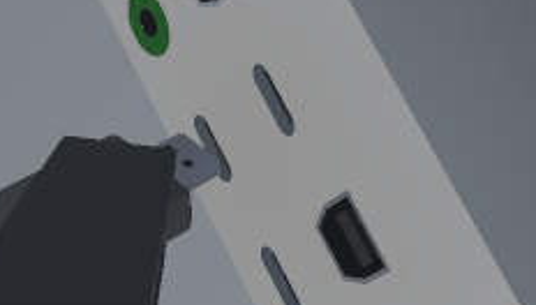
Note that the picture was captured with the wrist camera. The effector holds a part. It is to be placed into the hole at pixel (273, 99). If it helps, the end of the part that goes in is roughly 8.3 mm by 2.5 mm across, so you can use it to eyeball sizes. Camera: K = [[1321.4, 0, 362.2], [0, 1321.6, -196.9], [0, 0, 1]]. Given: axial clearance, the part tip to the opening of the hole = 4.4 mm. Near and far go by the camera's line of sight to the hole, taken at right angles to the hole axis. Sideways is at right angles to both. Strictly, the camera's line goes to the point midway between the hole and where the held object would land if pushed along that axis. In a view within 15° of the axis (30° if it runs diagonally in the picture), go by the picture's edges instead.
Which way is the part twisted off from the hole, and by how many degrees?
Counterclockwise, 40°
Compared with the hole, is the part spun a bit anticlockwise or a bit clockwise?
anticlockwise
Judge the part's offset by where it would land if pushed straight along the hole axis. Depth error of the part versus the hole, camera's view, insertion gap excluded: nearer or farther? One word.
farther
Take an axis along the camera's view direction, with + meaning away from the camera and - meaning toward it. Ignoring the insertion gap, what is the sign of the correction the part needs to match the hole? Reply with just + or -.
-
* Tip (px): (200, 152)
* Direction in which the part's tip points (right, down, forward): [0.71, -0.25, 0.66]
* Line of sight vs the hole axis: 56°
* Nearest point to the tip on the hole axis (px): (243, 113)
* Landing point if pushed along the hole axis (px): (229, 138)
